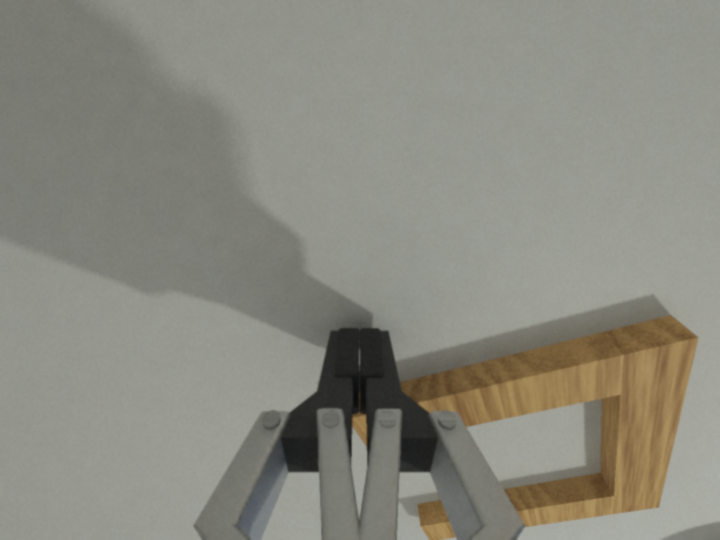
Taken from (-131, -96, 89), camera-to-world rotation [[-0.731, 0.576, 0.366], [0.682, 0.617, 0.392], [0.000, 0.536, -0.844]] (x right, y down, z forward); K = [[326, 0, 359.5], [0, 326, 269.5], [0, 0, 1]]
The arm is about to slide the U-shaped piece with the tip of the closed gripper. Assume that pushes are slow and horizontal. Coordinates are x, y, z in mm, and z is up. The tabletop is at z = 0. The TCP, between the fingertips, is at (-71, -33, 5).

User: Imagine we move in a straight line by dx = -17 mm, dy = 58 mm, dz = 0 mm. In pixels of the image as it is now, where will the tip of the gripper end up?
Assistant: (485, 400)

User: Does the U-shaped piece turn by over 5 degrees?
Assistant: No

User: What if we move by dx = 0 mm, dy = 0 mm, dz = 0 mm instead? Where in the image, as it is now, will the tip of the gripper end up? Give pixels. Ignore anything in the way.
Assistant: (359, 347)
